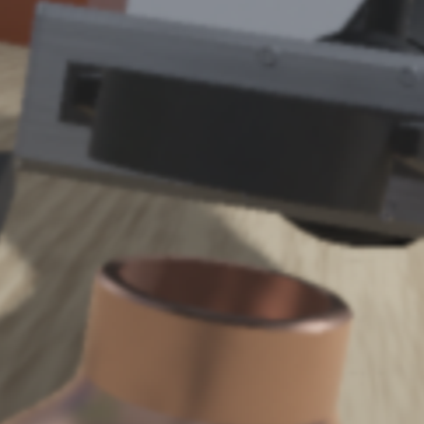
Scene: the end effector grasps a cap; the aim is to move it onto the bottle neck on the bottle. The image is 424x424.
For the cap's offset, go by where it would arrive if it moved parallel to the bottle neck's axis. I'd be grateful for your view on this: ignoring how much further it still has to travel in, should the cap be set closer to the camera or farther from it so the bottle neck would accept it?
farther
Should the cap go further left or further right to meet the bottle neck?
right
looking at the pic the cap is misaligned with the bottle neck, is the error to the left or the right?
to the left
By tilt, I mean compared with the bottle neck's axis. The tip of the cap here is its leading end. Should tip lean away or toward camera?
away
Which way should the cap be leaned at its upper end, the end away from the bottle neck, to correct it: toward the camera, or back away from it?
Toward the camera
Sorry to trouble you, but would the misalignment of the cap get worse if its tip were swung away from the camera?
No
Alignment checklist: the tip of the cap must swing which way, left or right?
right
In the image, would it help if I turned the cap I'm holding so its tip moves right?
Yes
